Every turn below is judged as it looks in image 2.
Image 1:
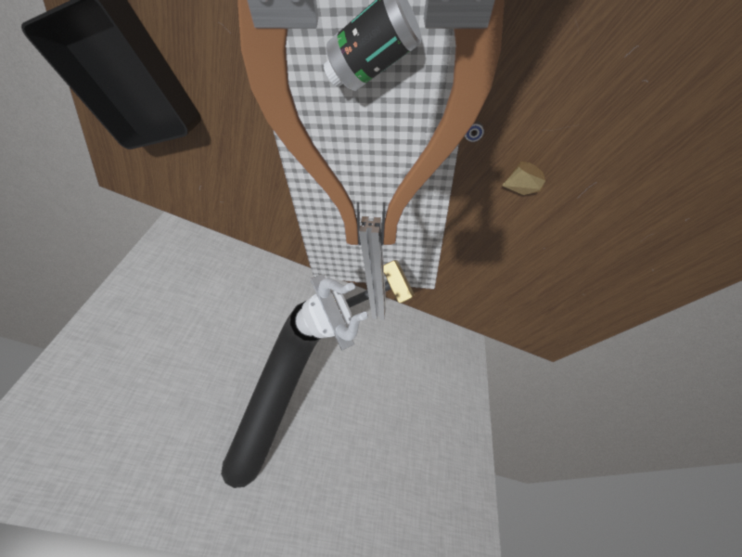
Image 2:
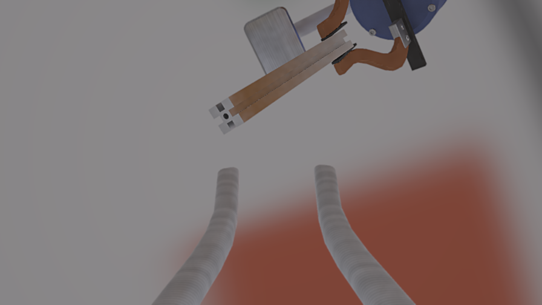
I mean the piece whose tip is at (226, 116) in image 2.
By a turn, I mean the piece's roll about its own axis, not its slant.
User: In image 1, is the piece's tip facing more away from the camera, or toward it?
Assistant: Away
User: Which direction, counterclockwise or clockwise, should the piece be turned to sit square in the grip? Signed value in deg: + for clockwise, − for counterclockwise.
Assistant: 9
